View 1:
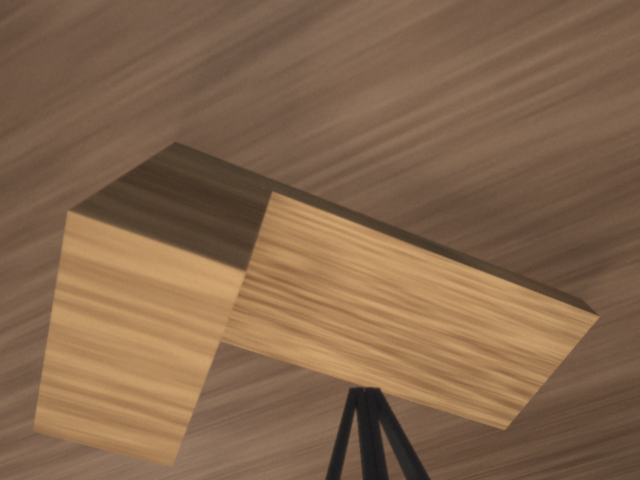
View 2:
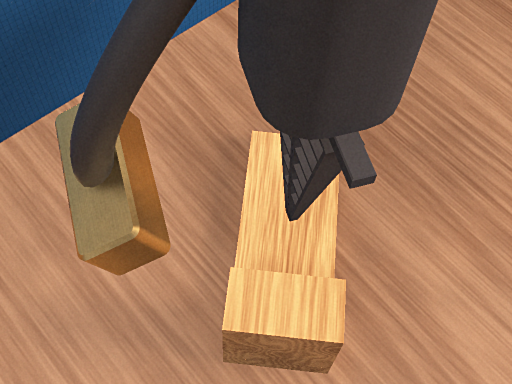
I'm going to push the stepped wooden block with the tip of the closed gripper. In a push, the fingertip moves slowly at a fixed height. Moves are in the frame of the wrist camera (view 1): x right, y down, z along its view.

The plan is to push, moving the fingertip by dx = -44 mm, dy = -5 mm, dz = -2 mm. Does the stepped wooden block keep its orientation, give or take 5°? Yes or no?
Yes
